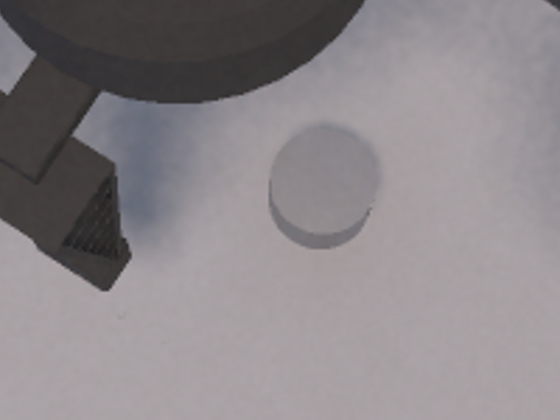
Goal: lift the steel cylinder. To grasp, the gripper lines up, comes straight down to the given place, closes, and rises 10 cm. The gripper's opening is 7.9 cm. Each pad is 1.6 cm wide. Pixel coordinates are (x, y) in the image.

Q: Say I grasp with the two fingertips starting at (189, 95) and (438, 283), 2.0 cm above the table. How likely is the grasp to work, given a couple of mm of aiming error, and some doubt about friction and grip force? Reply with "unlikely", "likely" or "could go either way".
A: could go either way
